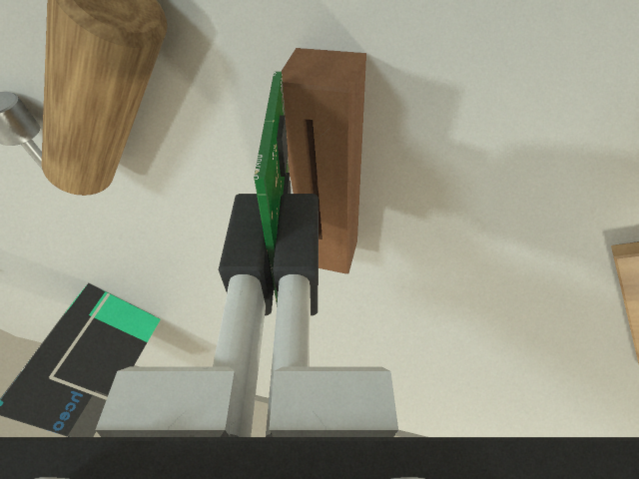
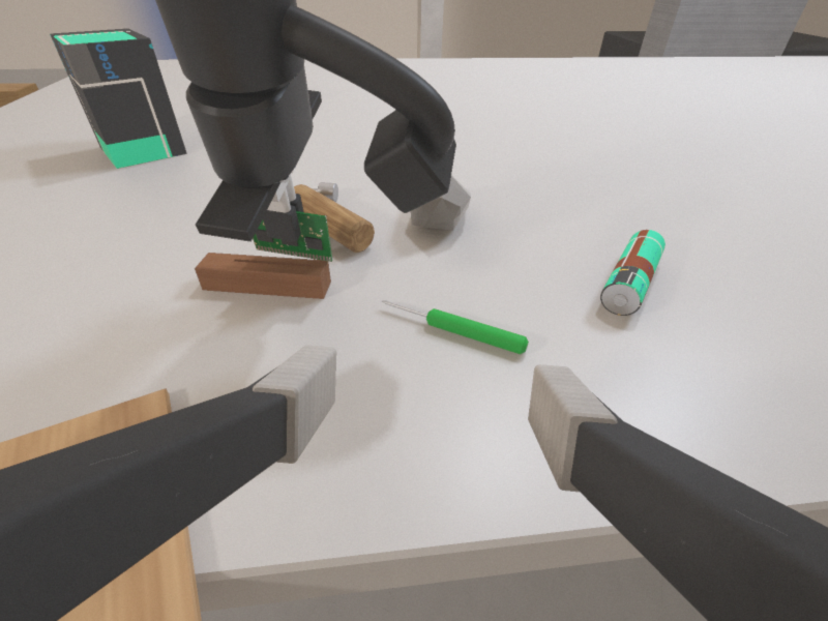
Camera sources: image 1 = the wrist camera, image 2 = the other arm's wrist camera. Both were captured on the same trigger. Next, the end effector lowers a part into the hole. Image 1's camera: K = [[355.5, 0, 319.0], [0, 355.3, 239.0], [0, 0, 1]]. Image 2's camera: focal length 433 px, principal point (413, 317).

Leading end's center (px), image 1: (285, 160)
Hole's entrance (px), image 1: (314, 190)
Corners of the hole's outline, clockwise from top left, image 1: (302, 118), (312, 119), (322, 239), (315, 238)
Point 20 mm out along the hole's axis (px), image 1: (292, 247)
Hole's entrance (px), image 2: (272, 262)
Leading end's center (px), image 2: (294, 255)
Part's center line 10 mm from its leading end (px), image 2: (291, 243)
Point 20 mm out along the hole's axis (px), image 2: (265, 231)
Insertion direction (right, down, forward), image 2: [-0.01, 0.76, 0.65]
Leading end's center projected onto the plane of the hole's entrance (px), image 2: (295, 258)
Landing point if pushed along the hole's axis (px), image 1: (288, 155)
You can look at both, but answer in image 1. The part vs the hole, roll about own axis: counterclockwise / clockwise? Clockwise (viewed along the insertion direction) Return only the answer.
Clockwise
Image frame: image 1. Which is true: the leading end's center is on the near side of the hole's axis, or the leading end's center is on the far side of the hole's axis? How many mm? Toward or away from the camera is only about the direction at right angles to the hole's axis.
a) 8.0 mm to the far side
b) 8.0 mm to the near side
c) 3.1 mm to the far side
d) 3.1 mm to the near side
b
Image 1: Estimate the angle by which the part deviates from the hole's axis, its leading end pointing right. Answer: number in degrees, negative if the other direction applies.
-13
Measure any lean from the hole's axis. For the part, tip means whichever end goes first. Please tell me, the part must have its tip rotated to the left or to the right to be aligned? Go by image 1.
To the right.
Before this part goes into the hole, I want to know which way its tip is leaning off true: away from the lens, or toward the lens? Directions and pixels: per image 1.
Away from the lens
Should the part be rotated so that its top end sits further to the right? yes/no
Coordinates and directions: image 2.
yes
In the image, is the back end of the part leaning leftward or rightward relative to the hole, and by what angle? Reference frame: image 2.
Leftward, 3°
